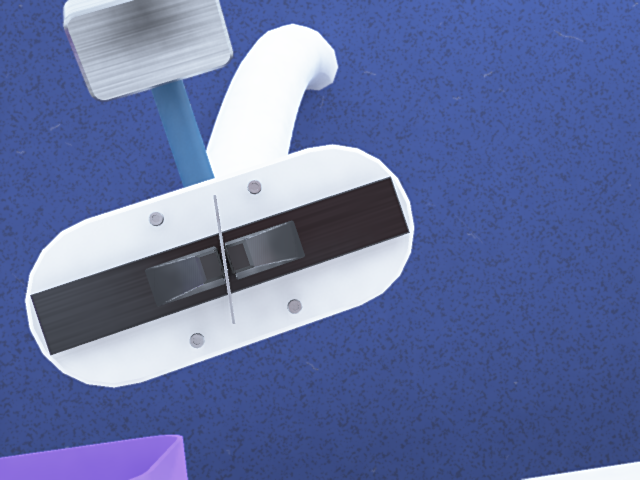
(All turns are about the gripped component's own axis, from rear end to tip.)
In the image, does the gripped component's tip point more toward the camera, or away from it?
toward

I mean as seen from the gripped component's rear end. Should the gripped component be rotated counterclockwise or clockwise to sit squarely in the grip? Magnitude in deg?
10 degrees clockwise

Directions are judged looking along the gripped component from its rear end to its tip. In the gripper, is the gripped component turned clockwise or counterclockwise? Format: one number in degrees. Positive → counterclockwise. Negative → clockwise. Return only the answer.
10
